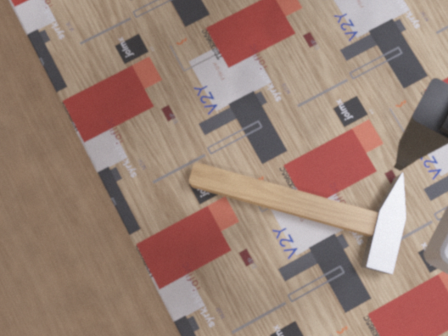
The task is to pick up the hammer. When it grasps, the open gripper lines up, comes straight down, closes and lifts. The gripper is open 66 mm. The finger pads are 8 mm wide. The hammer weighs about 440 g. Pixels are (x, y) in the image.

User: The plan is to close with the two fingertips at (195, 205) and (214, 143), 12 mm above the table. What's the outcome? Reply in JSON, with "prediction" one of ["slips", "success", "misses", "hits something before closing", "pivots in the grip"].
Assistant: {"prediction": "pivots in the grip"}
